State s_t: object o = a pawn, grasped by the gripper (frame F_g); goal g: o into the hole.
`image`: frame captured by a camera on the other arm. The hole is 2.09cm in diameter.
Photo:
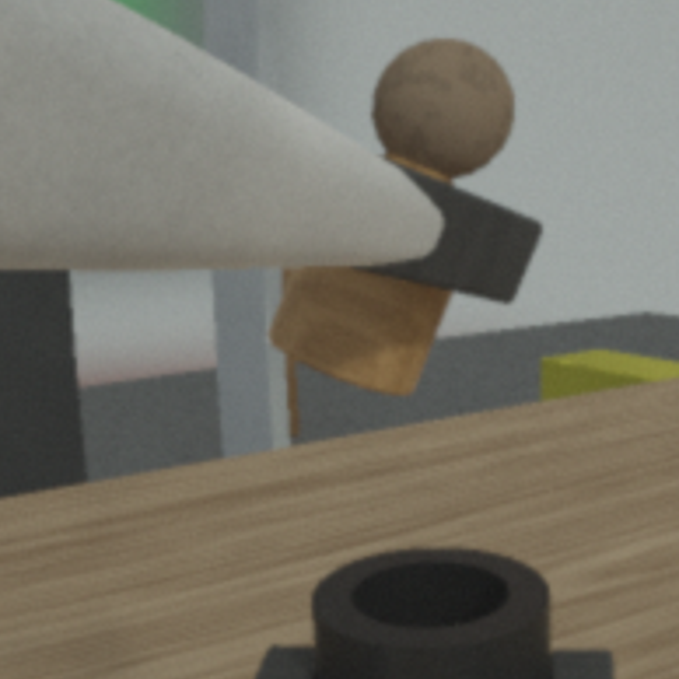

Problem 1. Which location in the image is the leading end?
(339, 365)
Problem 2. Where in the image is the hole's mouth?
(430, 592)
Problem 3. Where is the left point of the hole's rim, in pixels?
(351, 596)
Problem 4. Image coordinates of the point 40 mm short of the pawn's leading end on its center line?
(457, 74)
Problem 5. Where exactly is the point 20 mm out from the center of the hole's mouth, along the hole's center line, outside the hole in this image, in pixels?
(424, 447)
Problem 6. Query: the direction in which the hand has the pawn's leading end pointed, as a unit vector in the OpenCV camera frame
[-0.39, 0.91, 0.14]
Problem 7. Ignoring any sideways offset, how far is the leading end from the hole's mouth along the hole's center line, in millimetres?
29.4 mm
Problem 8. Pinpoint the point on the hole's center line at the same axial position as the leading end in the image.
(422, 375)
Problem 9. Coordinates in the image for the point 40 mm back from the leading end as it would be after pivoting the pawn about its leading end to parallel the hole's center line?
(329, 50)
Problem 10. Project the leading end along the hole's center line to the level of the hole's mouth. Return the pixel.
(351, 575)
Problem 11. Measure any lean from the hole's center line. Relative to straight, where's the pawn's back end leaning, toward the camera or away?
It's leaning away from the camera.
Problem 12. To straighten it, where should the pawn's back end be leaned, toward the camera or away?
It should be leaned toward the camera.
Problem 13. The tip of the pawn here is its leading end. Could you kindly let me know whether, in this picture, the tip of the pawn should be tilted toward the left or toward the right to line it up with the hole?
The tip should be tilted toward the right.
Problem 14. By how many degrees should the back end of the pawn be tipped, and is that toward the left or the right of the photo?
24°, toward the left.
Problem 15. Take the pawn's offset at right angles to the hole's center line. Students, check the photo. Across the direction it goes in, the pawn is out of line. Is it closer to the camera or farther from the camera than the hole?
Farther
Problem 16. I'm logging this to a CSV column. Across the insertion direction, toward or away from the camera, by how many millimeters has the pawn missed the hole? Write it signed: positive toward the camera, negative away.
-6.9
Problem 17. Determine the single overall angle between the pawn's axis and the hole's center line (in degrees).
24 degrees
